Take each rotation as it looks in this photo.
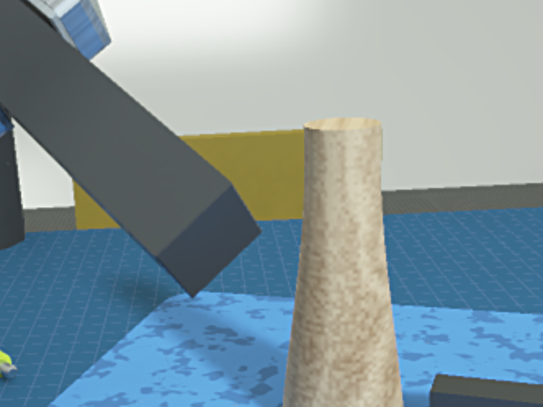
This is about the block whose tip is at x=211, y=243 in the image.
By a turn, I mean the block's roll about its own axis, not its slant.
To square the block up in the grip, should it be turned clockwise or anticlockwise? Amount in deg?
clockwise, 4°
